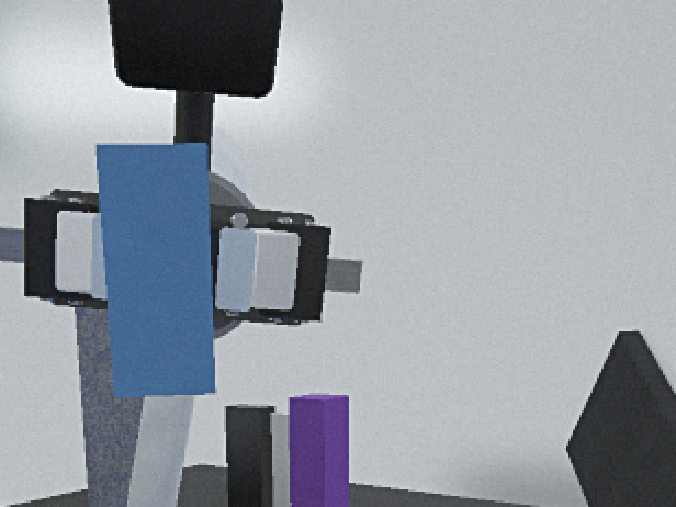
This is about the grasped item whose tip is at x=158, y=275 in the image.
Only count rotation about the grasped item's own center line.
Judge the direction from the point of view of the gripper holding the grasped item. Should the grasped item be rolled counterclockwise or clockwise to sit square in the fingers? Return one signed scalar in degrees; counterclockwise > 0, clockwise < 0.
+6
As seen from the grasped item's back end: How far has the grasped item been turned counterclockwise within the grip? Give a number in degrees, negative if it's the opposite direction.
-6
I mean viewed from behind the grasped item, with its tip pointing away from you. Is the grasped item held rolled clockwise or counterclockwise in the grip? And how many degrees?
clockwise, 6 degrees
